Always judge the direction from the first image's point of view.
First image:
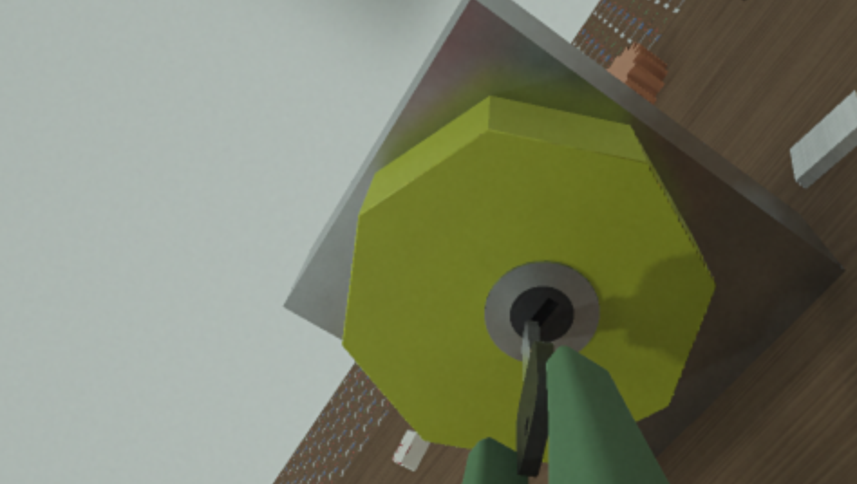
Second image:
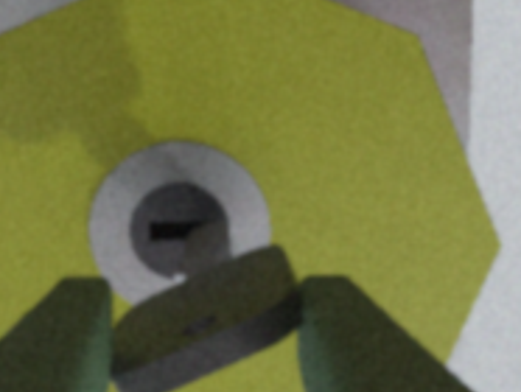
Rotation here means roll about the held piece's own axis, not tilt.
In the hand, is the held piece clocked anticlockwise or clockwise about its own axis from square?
Anticlockwise
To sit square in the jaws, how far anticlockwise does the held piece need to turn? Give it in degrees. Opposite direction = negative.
-25
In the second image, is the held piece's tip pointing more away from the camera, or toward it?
Away
